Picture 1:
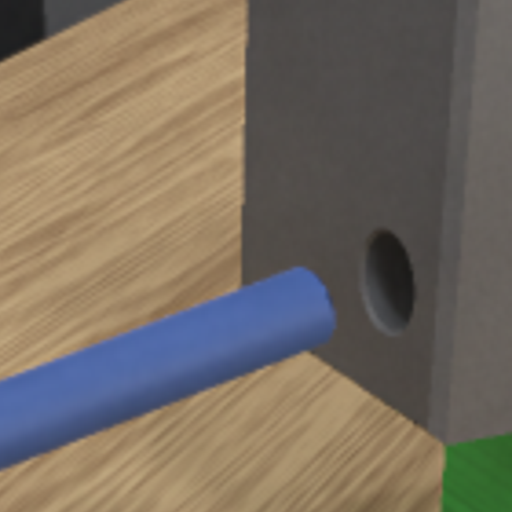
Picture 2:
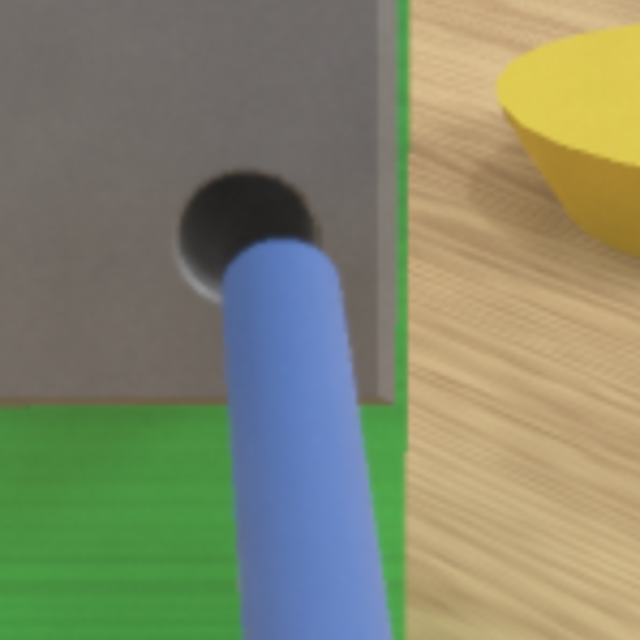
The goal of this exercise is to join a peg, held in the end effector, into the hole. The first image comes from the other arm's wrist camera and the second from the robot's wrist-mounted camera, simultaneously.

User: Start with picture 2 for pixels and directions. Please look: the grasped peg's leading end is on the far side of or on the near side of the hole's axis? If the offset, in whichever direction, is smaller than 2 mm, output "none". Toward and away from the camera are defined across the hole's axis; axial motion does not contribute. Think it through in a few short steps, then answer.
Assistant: Picture 2: tip at (280, 286), hole at (246, 239)
Picture 1: tip at (315, 304), hole at (386, 282)
Let g be the gap along the axis, d the offset away from picture 2's camera, and s the offset to the right in picture 2
s ≈ 3.0 mm
In picture 2 it looks 3.4 mm out along the axis: 0.36 g + 0.93 d - 0.02 s = 3.4
In picture 1 it looks 8.1 mm out along the axis: 0.88 g + 0.22 d - 0.43 s = 8.1
Solving: g = 10.8 mm, d = -0.5 mm
=> none
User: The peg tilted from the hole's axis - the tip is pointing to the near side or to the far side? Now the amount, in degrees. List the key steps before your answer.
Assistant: If it were straight, the peg would be seen about 22° from end-on
It's seen about 31° from end-on
Its tail end leans 31 - 22 = 9° to the far side, so its tip points to the near side
=> near side, 9°
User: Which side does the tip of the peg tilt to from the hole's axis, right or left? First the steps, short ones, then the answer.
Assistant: Tip at (280, 286)
30 mm back along its center line: (304, 515)
If it were straight, that would be at (269, 454)
The difference has a component of 40.3 px right
At about 14.89 px/mm, that's 40.3 / 14.89 = 2.7 mm
Its tail end leans asin(2.7 / 30) = 5° that way, so its tip points left
=> left
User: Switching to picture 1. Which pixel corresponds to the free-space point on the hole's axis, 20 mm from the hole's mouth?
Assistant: (229, 309)
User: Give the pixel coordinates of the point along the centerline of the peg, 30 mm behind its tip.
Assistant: (83, 393)
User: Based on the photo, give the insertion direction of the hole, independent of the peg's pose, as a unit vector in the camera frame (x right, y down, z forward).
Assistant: [0.95, -0.19, 0.23]
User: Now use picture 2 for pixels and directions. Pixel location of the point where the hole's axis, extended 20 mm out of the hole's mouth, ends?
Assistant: (236, 333)
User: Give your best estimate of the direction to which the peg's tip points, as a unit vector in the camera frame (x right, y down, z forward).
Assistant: [-0.08, -0.51, 0.86]
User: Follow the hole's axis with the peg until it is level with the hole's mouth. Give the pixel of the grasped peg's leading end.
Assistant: (283, 238)
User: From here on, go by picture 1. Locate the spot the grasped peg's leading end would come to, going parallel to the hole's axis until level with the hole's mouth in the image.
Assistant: (399, 289)
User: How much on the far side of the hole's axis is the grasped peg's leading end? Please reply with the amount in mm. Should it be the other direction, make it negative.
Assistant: -2.9
